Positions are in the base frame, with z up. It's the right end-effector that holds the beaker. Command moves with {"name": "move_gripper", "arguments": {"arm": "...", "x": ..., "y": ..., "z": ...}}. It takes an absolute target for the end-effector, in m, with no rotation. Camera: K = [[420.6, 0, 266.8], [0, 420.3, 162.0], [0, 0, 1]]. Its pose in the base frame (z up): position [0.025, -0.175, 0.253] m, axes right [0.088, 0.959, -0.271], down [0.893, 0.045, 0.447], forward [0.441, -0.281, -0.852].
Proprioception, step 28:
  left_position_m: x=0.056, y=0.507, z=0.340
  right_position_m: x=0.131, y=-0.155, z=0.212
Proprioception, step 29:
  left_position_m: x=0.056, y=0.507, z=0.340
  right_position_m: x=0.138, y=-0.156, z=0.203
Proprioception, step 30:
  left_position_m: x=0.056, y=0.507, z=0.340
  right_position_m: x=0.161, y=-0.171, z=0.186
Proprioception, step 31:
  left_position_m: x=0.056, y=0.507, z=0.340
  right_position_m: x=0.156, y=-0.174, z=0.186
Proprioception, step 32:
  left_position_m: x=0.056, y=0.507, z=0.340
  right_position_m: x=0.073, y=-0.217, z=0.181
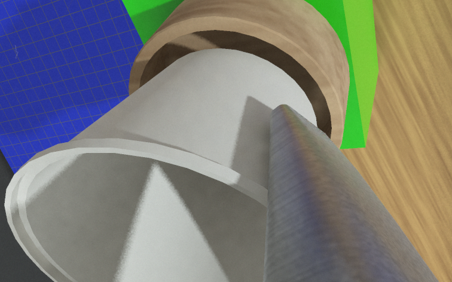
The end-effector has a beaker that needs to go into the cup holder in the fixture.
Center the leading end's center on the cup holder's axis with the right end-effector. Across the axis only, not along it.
{"name": "move_gripper", "arguments": {"arm": "right", "x": 0.072, "y": -0.217, "z": 0.181}}
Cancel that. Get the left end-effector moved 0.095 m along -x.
{"name": "move_gripper", "arguments": {"arm": "left", "x": -0.039, "y": 0.507, "z": 0.340}}
